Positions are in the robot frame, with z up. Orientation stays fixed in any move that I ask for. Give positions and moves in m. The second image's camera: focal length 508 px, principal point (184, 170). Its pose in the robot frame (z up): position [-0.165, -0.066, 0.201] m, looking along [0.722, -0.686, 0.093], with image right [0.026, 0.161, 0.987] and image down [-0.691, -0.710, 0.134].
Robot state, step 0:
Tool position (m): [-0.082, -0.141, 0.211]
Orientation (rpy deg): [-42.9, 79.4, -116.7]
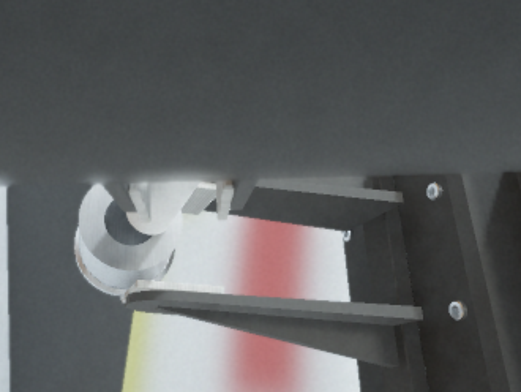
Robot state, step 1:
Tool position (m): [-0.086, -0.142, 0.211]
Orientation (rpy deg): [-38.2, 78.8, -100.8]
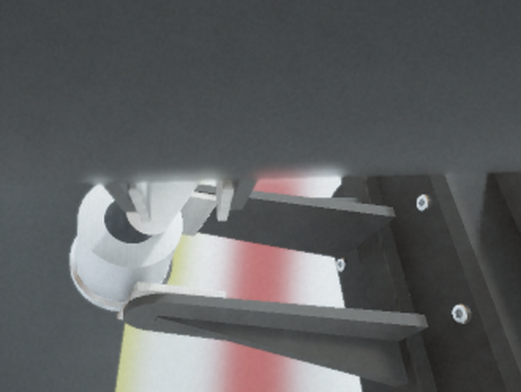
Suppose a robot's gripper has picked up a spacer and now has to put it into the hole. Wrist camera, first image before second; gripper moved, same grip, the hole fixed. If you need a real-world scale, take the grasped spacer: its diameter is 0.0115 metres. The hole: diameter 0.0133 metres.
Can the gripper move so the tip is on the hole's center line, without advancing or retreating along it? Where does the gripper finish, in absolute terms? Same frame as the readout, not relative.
[-0.087, -0.142, 0.207]
